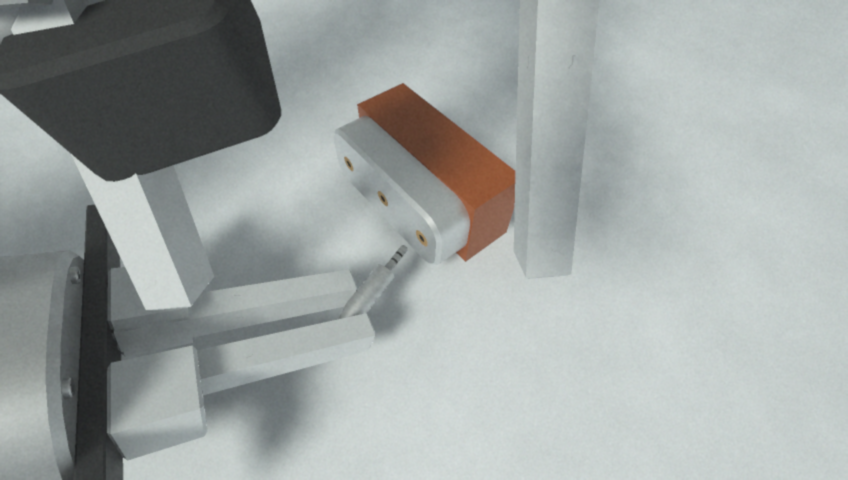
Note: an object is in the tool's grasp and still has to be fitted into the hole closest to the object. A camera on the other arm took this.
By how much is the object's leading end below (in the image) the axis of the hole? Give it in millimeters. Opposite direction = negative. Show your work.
Tip at (405, 246), hole at (421, 238)
Gap along the axis ≈ 9.3 mm
Pushed straight in, it lands at (421, 236)
Its miss has a component of 1.8 px up in the image
Scale that way ≈ 2.27 px/mm
Offset = 1.8 / 2.27 = 0.8 mm
Final answer: -0.8
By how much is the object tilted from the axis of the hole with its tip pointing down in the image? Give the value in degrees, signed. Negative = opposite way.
-17
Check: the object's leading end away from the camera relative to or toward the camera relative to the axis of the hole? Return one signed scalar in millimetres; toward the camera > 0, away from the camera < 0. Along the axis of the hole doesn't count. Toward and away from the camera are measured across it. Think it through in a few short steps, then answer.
Tip at (405, 246), hole at (421, 238)
Gap along the axis ≈ 9.3 mm
Pushed straight in, it lands at (421, 236)
Its miss has a component of 1.4 px toward the camera
Scale that way ≈ 0.83 px/mm
Offset = 1.4 / 0.83 = 1.7 mm
Final answer: +1.7
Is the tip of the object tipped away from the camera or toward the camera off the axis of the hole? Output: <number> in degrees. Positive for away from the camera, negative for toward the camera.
+4
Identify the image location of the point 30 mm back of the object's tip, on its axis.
(361, 301)
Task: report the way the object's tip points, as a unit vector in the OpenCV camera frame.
[0.56, -0.72, 0.42]
